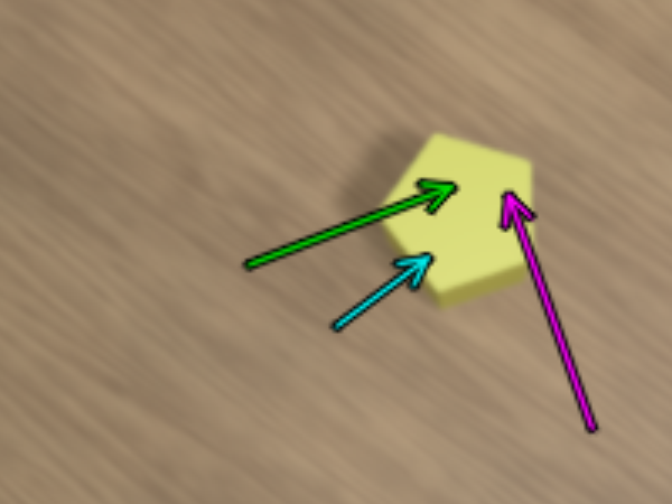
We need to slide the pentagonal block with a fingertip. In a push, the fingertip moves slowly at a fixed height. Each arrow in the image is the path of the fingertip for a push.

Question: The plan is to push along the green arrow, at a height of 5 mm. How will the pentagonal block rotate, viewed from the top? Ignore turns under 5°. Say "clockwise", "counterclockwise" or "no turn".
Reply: clockwise
